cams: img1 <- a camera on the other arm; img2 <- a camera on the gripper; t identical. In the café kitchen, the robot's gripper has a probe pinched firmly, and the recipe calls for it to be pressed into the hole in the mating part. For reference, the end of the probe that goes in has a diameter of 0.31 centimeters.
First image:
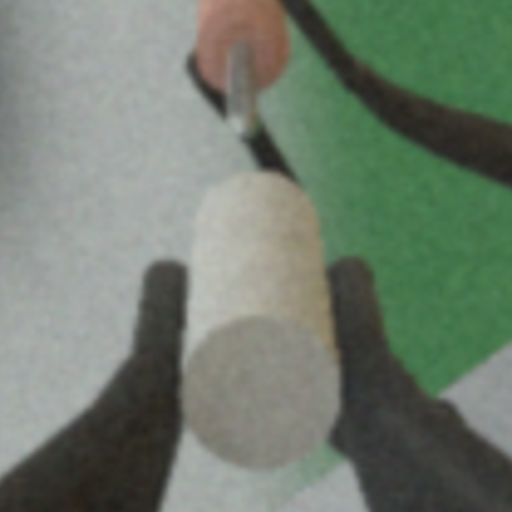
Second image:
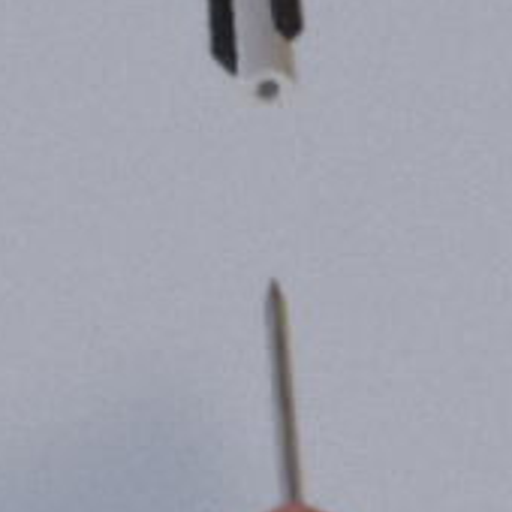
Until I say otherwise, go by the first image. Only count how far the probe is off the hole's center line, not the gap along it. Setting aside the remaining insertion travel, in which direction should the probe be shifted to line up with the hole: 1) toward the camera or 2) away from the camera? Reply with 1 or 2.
1
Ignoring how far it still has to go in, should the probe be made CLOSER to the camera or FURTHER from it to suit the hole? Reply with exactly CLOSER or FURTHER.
CLOSER
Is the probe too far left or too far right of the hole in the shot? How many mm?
Left, 0.9 mm
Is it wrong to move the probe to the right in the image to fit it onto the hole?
No
